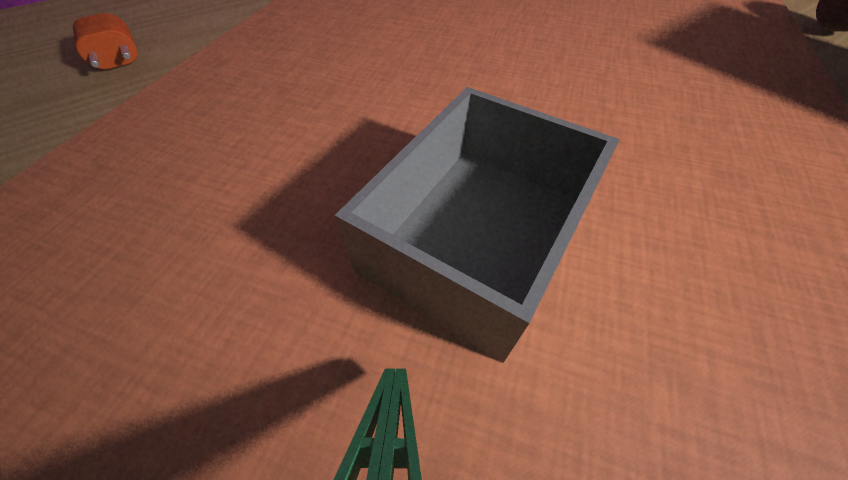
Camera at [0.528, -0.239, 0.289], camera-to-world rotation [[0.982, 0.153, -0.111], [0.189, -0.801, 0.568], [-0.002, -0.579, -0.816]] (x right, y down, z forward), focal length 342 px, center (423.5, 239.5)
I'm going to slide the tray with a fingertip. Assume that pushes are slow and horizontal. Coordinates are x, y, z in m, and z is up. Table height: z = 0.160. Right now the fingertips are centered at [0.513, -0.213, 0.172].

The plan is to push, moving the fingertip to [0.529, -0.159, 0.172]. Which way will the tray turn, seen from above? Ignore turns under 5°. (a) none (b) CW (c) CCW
a

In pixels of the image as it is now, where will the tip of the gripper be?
[463, 248]

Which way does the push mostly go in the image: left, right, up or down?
up

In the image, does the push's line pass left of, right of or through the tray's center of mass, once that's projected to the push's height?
Through it

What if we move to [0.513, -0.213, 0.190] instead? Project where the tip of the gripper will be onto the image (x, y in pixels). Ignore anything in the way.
[389, 359]
